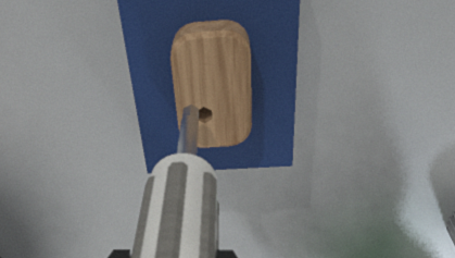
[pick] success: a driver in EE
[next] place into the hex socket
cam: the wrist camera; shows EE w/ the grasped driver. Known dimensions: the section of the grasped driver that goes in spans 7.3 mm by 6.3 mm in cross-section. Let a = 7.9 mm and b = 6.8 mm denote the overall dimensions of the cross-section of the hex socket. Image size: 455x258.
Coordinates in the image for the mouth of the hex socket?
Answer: (204, 115)

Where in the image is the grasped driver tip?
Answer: (191, 111)

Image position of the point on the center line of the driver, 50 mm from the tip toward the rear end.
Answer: (184, 180)

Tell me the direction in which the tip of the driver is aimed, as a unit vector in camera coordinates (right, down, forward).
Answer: [0.05, -0.66, 0.75]

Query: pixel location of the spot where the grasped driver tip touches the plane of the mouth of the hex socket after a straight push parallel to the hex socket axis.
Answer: (191, 103)

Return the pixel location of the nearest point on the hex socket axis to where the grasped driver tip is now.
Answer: (203, 123)

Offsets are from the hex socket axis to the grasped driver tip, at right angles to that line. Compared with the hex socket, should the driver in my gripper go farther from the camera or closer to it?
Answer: It should go farther from the camera.

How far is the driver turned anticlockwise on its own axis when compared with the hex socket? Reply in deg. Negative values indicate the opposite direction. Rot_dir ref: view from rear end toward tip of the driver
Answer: -6

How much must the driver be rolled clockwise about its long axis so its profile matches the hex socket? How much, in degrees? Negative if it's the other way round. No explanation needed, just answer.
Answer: -6

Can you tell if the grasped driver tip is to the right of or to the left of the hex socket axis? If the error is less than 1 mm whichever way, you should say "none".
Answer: left

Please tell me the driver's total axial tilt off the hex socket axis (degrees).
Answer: 0°
